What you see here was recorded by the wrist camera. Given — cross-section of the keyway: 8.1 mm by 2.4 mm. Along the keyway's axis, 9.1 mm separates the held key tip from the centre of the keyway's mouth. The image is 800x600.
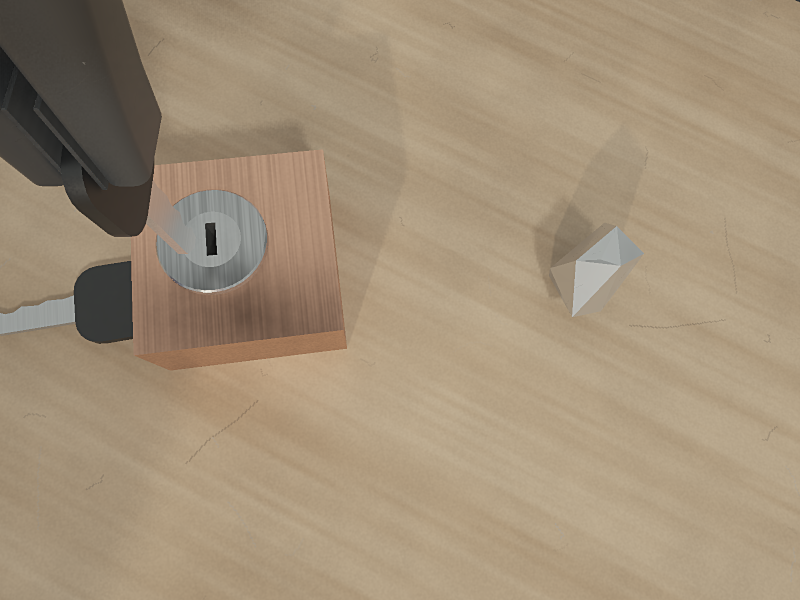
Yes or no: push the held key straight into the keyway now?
No. Swing the held key's back end 5° to the right and 2° toward the bottom of the picture, pivoting on its leading end. Turn it 8° anticlockwise, as seen from its back end. Shift the held key 2 mm to the right and 4 mm toward the top of the picture. Then guide it straight in.
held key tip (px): (190, 242)
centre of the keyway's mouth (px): (211, 239)
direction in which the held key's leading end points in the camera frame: [0.03, 0.29, 0.96]
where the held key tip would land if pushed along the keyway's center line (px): (202, 256)
